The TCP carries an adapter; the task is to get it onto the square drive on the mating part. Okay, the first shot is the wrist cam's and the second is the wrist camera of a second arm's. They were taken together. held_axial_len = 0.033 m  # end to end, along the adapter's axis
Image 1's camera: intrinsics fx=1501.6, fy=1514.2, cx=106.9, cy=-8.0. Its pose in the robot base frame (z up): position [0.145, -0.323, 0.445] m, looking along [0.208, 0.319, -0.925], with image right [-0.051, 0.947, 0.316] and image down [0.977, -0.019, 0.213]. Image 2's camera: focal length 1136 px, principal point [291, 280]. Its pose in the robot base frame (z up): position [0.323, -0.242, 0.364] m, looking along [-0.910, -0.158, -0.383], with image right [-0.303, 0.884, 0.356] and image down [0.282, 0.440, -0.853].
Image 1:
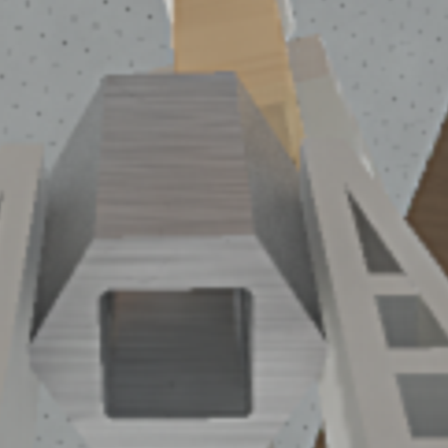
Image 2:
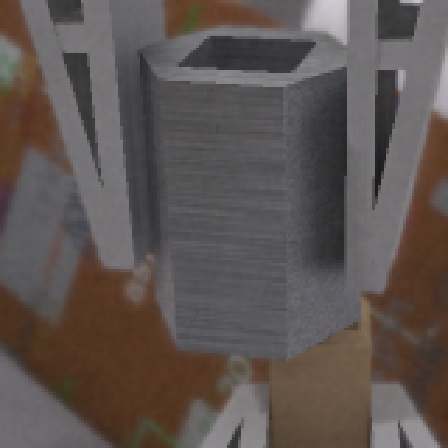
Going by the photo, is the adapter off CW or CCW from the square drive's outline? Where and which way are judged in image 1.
It's off 12° CW.
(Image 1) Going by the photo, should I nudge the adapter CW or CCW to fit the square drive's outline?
Nudge it 12° CCW.
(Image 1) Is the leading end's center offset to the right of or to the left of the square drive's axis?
left
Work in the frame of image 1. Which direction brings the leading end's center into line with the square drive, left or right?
right
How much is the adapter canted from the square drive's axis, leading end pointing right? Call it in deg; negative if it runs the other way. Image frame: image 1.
0
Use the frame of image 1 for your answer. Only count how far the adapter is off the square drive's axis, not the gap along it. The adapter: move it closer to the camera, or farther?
Closer
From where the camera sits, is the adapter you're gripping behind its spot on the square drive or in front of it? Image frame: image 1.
Behind
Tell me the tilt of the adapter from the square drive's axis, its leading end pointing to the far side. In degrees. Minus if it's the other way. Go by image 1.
0
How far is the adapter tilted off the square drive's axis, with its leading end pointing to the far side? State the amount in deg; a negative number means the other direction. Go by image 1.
0
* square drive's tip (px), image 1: [245, 152]
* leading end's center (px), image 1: [172, 171]
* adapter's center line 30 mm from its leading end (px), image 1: [176, 336]
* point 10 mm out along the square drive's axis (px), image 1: [251, 199]
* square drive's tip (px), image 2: [319, 310]
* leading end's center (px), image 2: [256, 310]
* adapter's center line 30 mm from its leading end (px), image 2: [249, 77]
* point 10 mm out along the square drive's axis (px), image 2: [319, 238]
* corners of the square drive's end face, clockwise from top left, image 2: [279, 291], [360, 291], [363, 331], [276, 331]
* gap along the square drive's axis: 0.2 mm
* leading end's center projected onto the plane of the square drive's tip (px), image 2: [256, 312]
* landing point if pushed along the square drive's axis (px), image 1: [172, 170]
